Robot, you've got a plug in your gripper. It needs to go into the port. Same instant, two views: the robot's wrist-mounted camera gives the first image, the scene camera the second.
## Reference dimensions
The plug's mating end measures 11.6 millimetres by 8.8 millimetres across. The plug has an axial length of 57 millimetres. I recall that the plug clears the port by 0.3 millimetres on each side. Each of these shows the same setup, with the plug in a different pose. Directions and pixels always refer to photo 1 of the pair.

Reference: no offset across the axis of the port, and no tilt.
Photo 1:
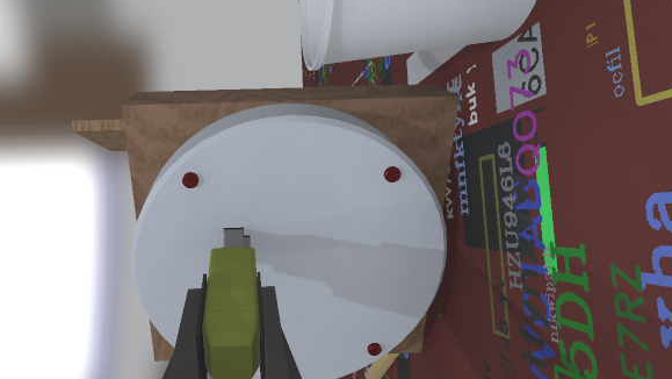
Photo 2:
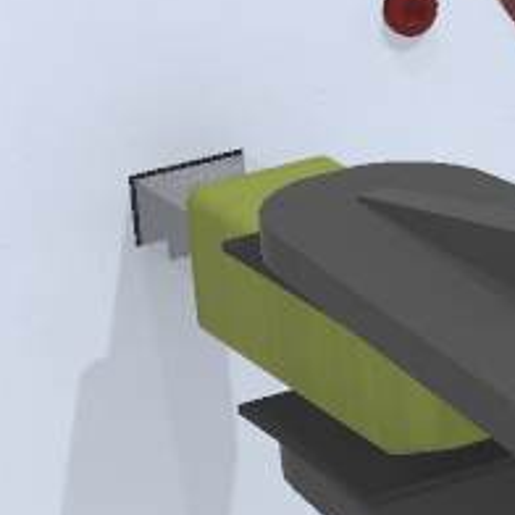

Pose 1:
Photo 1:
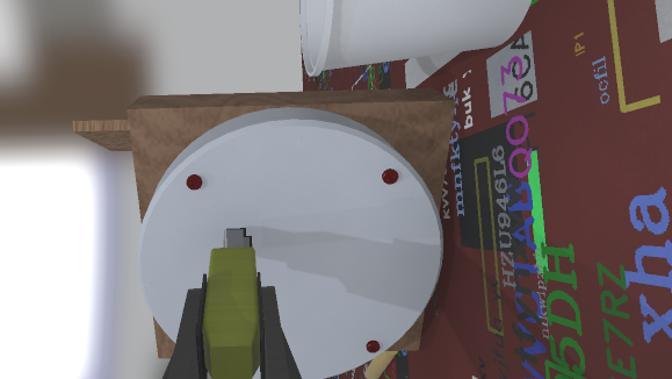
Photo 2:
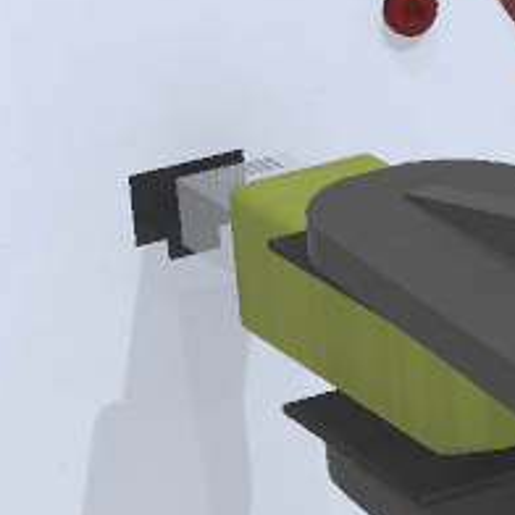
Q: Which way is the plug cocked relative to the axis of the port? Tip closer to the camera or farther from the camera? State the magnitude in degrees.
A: 0°
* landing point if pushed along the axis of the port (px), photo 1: (234, 237)
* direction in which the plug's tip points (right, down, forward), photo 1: [-0.02, -0.37, 0.93]
